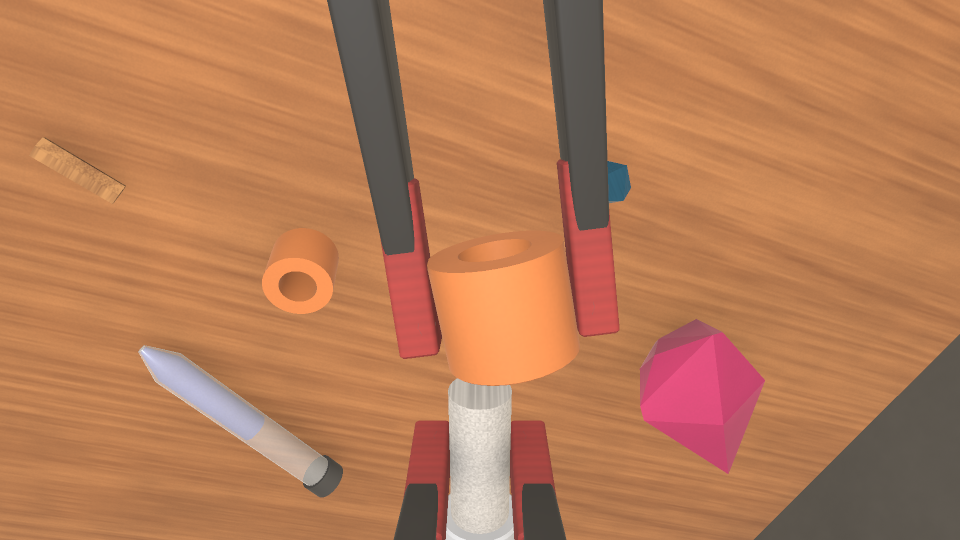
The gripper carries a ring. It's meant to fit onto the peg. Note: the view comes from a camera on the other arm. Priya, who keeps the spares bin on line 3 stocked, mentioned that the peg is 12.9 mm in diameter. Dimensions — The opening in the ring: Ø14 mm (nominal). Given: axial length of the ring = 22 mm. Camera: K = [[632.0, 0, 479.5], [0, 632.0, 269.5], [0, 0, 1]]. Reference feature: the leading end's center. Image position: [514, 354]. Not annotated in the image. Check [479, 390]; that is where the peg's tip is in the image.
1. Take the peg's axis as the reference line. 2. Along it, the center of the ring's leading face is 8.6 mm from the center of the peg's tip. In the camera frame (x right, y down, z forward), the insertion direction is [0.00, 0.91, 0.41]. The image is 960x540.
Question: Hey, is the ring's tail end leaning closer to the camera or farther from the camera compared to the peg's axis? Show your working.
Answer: If it were straight, the ring would be seen about 58° from end-on
It's seen about 66° from end-on
Its tail end leans 66 - 58 = 8° farther from the camera, so its leading end points closer to the camera
Answer: farther

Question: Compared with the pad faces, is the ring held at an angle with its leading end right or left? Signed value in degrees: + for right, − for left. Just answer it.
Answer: +3

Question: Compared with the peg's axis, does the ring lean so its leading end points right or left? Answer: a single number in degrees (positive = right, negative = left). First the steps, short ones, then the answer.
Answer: Leading end at [514, 354]
20 mm back along its center line: [495, 257]
If it were straight, that would be at [516, 260]
The difference has a component of 20.4 px left
At about 5.41 px/mm, that's 20.4 / 5.41 = 3.8 mm
Its tail end leans asin(3.8 / 20) = 11° that way, so its leading end points right
Answer: +11

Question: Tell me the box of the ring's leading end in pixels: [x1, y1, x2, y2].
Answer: [449, 328, 580, 386]

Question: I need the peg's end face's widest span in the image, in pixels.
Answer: 63

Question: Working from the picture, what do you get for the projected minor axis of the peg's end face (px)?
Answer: 37

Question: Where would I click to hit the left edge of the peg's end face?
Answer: [448, 389]

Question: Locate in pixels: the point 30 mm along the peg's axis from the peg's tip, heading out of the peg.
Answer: [479, 253]

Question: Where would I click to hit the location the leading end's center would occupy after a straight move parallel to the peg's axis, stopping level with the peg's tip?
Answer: [513, 391]

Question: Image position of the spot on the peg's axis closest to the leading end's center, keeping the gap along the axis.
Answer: [479, 353]
